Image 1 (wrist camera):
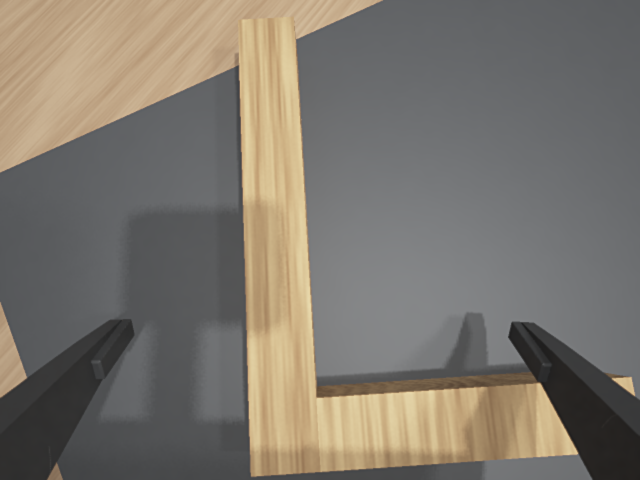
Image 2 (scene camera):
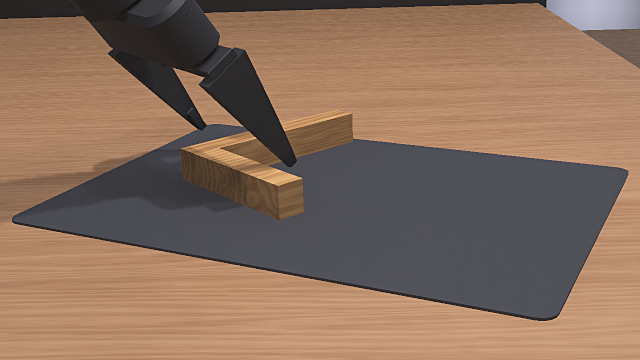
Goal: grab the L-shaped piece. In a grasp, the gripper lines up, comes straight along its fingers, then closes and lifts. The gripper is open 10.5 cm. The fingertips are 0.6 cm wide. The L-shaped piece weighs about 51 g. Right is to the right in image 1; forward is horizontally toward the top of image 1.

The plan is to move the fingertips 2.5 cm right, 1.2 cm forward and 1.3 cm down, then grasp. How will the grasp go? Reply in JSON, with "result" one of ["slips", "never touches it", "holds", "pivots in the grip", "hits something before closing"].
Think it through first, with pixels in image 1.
Open fingertips: (235, 287) and (567, 289)
Their height above the table: 0.7 cm
Way in: clear.
The fingers overlap it by 1.9 cm from their tips.
Width at the pads: 1.7 cm
Once gripped, the pads press on it head-on.
Weight: about 51 g
Center of mass: (346, 296)
The pads can hold that.
Answer: {"result": "holds"}

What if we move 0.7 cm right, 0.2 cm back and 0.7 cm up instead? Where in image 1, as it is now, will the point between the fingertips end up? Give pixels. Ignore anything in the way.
(346, 334)
